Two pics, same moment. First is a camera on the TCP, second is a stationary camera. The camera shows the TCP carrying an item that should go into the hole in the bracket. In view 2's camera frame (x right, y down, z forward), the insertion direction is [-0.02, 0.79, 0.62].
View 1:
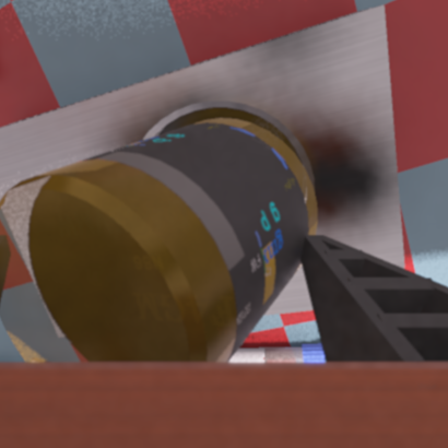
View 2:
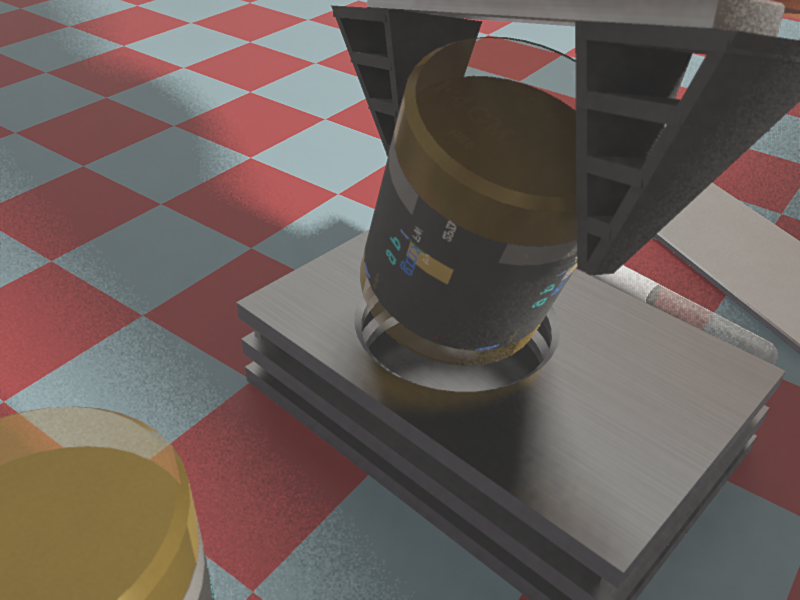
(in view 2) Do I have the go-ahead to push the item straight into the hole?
No. Tilt the item's tail end 11° left and 16° to the far side, pivoting on its leading end. Move the item 2 mm right and 4 mm to the near side. Then slide it straight in.
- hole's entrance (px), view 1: (215, 198)
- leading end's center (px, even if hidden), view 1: (226, 209)
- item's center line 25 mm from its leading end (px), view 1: (184, 239)
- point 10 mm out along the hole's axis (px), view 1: (211, 209)
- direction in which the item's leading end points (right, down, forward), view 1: [0.56, -0.38, 0.73]
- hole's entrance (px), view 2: (456, 319)
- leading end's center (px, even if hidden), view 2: (451, 287)
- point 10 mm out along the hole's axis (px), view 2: (459, 291)
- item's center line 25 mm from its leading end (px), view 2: (475, 231)
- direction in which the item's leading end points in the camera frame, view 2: [-0.19, 0.56, 0.81]
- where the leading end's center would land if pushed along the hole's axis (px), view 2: (449, 310)
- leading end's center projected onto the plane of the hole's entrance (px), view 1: (229, 200)
